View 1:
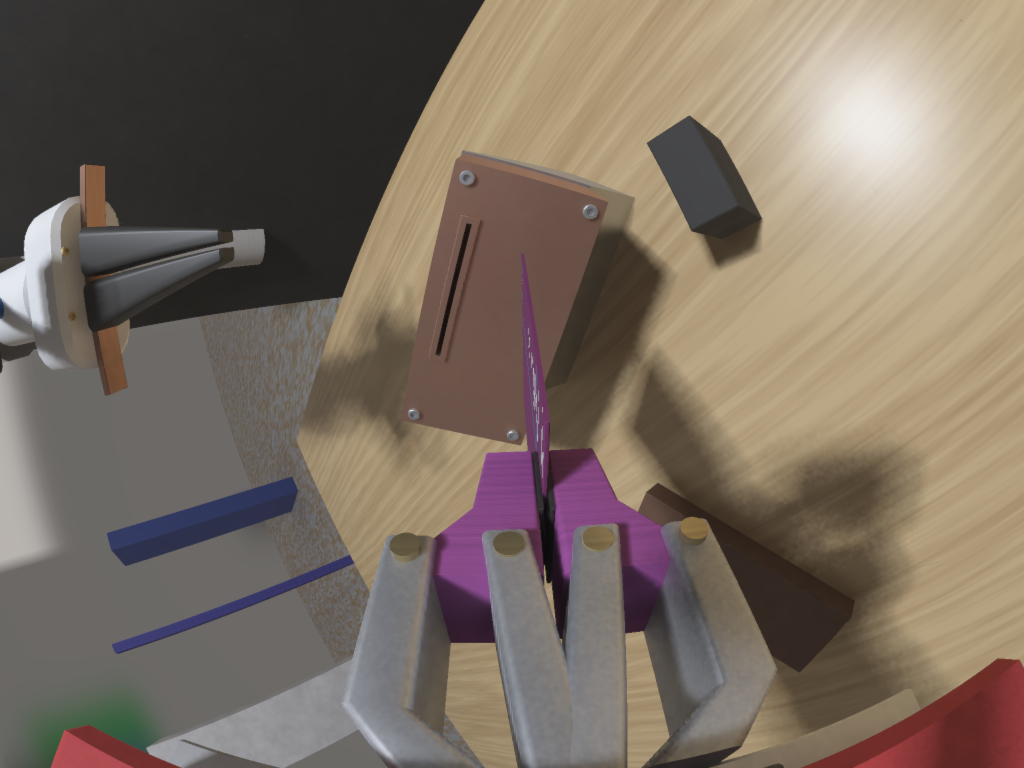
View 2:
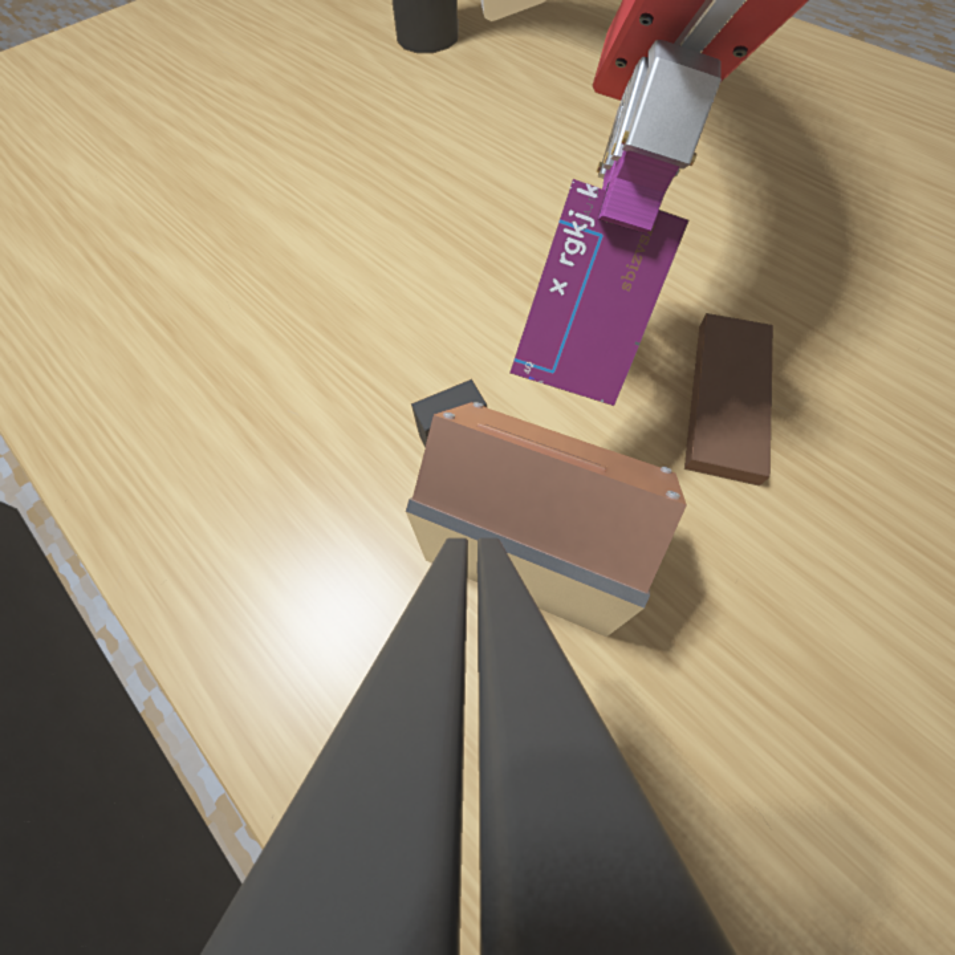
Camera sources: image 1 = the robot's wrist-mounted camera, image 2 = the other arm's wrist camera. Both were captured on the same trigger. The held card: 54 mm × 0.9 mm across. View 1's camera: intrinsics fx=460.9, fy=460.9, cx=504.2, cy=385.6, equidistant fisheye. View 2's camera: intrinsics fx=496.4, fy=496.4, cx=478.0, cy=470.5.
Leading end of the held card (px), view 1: [523, 330]
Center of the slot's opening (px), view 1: [452, 293]
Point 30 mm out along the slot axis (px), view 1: [443, 325]
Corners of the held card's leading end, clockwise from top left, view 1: [521, 257], [524, 257], [526, 393], [523, 393]
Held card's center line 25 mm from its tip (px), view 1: [527, 368]
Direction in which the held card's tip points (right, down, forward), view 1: [-0.01, -0.54, 0.84]
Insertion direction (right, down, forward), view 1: [-0.01, -0.52, 0.85]
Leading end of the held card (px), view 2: [562, 390]
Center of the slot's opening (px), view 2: [541, 444]
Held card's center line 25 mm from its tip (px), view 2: [580, 339]
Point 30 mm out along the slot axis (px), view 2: [563, 379]
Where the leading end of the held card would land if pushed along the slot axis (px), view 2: [547, 433]
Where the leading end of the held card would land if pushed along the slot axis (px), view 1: [520, 305]
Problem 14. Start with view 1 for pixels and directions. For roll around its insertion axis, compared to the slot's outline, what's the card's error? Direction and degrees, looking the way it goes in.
Counterclockwise 17°
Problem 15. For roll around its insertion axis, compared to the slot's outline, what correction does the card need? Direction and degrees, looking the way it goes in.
Clockwise 17°
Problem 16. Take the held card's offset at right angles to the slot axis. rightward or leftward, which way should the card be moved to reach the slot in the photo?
leftward
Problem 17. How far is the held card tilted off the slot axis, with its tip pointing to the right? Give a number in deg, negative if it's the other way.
0
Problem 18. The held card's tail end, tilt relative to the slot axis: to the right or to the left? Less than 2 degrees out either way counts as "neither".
neither
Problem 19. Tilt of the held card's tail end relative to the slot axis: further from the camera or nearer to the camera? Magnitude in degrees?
1 degree further
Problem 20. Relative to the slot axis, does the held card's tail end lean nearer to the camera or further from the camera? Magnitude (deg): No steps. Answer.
1 degree further
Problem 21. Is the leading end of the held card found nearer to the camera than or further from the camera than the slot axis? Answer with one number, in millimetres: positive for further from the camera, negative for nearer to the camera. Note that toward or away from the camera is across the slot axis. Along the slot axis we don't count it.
3.5
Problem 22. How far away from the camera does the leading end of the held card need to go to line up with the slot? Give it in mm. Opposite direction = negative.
-3.5
